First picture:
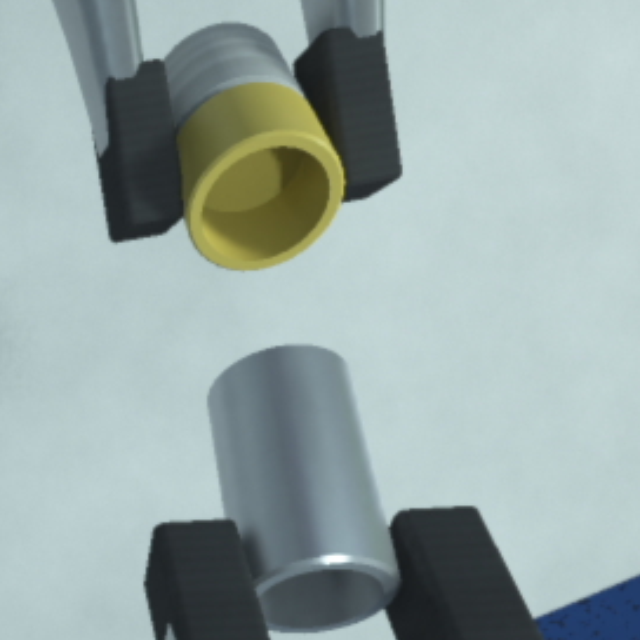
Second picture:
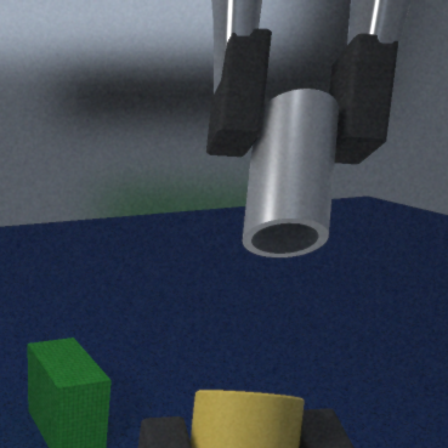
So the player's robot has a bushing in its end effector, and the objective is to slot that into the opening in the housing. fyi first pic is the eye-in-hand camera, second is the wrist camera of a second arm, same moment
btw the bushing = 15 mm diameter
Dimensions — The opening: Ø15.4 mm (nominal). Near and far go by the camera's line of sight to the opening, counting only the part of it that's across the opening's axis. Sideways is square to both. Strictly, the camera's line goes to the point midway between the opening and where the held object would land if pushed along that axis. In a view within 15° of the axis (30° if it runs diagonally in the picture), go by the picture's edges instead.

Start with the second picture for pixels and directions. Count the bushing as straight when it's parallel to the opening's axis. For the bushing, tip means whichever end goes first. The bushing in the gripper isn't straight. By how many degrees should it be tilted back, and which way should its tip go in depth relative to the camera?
10.9°, tip away from the camera
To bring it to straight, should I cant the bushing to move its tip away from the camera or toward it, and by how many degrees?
Tip away from the camera, 10.9°
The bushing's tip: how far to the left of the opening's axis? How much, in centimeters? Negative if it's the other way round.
-0.32
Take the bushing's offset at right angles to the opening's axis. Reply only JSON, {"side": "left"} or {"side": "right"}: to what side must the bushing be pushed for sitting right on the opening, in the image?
{"side": "left"}
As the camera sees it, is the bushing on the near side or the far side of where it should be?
the far side
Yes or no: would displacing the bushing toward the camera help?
Yes
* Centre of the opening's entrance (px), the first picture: x=264, y=206
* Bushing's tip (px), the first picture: x=277, y=391
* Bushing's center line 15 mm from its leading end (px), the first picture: x=300, y=505
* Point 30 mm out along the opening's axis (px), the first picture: x=330, y=356
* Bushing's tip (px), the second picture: x=284, y=239
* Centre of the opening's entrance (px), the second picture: x=248, y=394
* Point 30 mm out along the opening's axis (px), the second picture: x=266, y=232
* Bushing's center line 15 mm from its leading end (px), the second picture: x=290, y=167
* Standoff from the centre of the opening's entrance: 3.04 cm
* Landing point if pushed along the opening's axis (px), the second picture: x=266, y=397
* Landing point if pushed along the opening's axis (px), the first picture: x=220, y=238
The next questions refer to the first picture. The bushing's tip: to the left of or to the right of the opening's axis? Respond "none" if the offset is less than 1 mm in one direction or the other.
Left
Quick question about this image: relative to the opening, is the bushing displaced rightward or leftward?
It's displaced leftward.
